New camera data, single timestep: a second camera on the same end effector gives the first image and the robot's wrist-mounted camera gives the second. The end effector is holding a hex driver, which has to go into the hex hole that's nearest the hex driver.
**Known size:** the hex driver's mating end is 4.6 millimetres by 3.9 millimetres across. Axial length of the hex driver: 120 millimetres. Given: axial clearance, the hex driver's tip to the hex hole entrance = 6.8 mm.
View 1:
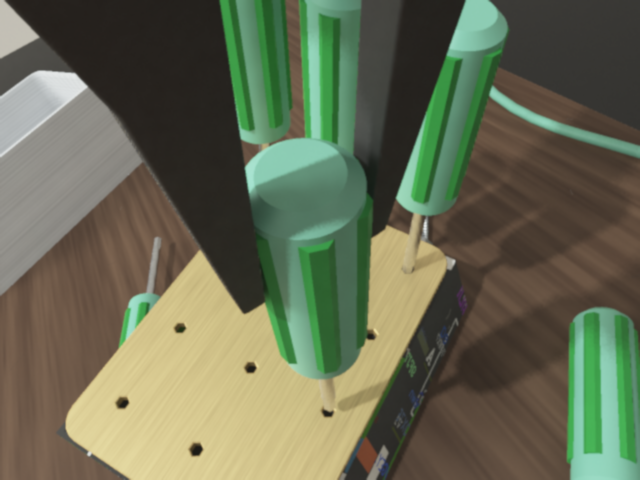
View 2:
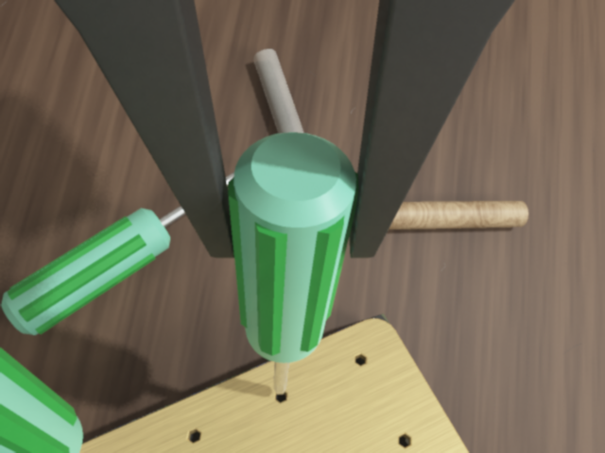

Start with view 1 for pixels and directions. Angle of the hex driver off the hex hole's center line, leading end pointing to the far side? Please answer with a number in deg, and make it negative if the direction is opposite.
+1
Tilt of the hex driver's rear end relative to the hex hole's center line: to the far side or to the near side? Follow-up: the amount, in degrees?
1 degree to the near side
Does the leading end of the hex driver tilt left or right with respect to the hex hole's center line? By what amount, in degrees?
2 degrees right
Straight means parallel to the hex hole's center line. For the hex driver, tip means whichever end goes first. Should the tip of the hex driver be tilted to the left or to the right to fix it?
The tip should be tilted to the left.
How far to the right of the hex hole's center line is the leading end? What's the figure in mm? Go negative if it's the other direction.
+0.5
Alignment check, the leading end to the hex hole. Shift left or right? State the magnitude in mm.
0.5 mm left
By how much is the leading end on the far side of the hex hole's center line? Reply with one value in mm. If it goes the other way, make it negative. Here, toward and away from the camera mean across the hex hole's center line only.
-0.3
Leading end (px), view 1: (329, 405)
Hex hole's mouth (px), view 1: (328, 410)
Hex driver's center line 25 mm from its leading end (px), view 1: (326, 379)
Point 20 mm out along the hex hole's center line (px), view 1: (328, 390)
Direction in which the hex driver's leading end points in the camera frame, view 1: [0.05, 0.55, 0.84]
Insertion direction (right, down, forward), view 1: [0.01, 0.56, 0.83]
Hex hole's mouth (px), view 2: (280, 395)
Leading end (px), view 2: (279, 388)
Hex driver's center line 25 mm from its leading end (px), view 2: (281, 364)
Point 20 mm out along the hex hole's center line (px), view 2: (279, 377)
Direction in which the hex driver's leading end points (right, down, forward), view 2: [-0.06, 0.56, 0.83]
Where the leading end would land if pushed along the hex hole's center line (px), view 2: (280, 394)
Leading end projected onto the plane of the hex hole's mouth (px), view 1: (329, 411)
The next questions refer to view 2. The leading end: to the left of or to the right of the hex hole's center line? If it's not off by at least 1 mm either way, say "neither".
neither
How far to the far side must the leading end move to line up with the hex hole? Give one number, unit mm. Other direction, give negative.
-0.6
